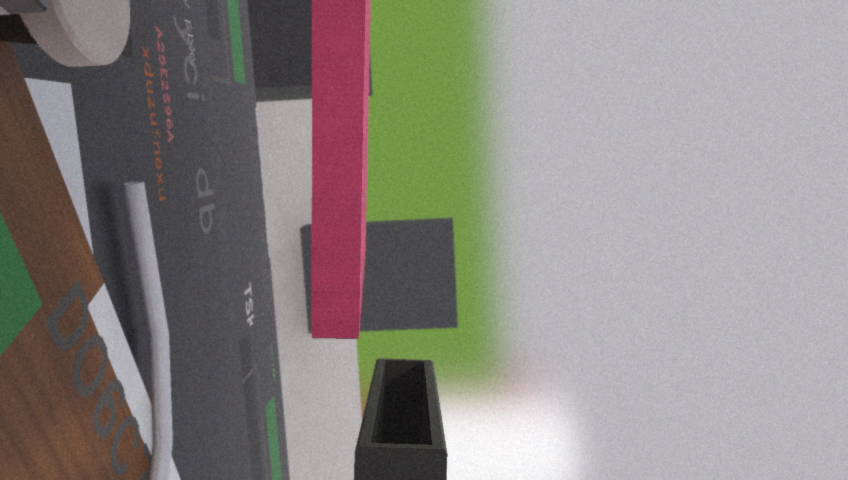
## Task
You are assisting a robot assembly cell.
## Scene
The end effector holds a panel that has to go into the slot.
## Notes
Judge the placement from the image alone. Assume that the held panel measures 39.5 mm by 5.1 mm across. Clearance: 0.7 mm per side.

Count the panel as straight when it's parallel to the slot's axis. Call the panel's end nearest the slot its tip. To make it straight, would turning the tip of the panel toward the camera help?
Yes
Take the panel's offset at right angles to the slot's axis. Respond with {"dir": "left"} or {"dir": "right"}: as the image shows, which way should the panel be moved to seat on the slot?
{"dir": "right"}
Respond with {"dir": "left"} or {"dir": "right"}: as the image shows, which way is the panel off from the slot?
{"dir": "left"}
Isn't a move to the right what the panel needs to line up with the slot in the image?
Yes
